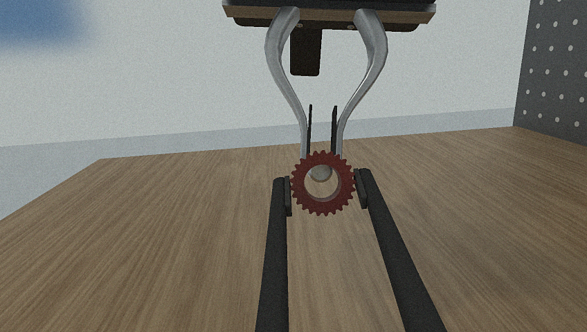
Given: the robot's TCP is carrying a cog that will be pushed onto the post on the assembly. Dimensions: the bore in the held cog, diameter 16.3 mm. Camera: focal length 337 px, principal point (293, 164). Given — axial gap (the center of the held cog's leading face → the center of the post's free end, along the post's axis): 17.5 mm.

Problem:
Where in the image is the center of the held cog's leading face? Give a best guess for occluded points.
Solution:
(321, 181)

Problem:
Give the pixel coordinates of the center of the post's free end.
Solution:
(320, 170)

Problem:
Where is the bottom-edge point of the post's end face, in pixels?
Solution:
(320, 180)

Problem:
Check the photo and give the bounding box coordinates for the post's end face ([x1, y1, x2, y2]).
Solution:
[311, 161, 330, 180]

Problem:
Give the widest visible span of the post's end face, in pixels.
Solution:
19

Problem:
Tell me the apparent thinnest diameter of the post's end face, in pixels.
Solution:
19

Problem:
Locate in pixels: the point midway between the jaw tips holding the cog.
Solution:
(321, 177)

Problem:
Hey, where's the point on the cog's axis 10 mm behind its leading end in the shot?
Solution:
(322, 182)

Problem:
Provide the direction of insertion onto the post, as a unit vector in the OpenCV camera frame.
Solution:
[0.04, -0.01, 1.00]

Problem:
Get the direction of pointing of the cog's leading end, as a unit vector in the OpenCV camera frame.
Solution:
[0.04, -0.01, 1.00]

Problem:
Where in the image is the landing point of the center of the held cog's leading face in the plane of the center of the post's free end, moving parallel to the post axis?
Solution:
(319, 179)

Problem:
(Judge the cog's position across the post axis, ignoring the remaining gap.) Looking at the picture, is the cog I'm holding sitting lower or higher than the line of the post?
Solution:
lower

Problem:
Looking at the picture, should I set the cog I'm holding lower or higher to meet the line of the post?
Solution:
higher
